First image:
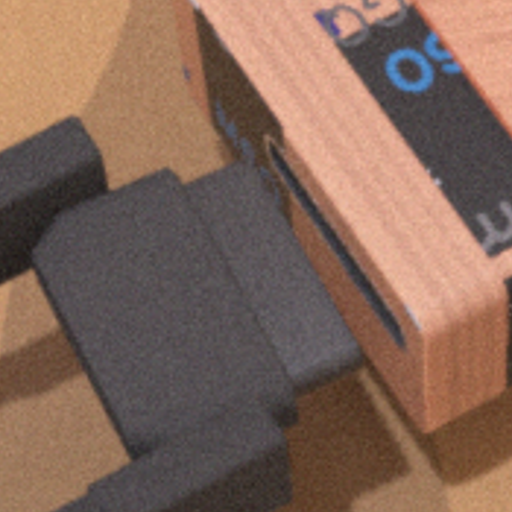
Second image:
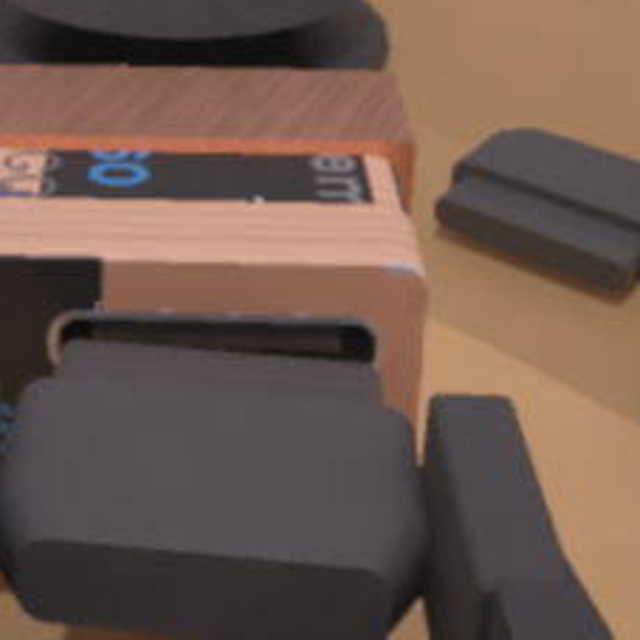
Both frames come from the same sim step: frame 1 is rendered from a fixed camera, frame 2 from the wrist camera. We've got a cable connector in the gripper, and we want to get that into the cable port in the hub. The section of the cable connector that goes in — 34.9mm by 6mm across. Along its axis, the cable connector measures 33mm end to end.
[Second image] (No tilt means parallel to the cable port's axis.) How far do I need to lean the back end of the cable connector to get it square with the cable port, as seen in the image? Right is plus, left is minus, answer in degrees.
4°
